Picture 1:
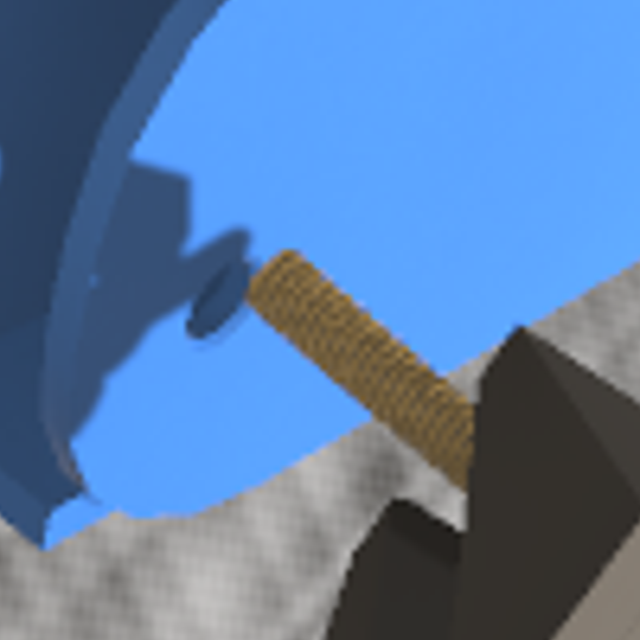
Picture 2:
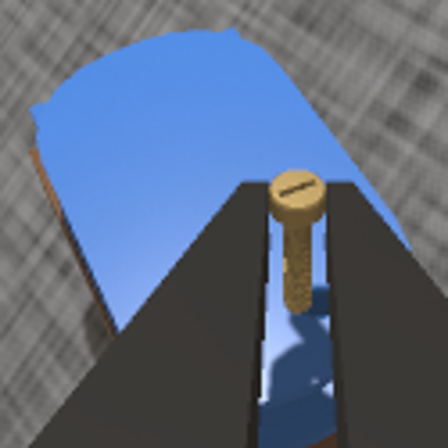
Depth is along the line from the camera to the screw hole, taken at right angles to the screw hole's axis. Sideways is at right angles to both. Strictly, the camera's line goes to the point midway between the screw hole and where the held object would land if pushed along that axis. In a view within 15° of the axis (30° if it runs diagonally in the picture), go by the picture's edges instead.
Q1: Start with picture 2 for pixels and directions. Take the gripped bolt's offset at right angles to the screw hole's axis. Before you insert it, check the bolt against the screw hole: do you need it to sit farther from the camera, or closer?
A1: Farther
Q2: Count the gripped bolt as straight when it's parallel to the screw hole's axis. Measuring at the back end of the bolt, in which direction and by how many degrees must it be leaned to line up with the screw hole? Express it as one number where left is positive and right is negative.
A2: +5°
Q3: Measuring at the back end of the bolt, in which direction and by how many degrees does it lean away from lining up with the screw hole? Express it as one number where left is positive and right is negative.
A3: -5°
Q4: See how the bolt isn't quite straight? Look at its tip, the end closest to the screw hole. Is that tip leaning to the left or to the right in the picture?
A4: Left
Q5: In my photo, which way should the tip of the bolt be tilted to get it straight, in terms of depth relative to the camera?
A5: Away from the camera
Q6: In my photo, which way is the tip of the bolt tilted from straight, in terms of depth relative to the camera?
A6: Toward the camera
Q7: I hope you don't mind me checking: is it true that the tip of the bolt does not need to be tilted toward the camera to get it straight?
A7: Yes
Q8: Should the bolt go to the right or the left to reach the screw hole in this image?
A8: The right
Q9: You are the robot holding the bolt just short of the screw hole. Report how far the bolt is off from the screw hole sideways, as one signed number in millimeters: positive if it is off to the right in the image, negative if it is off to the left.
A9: -3 mm
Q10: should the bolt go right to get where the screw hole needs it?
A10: yes
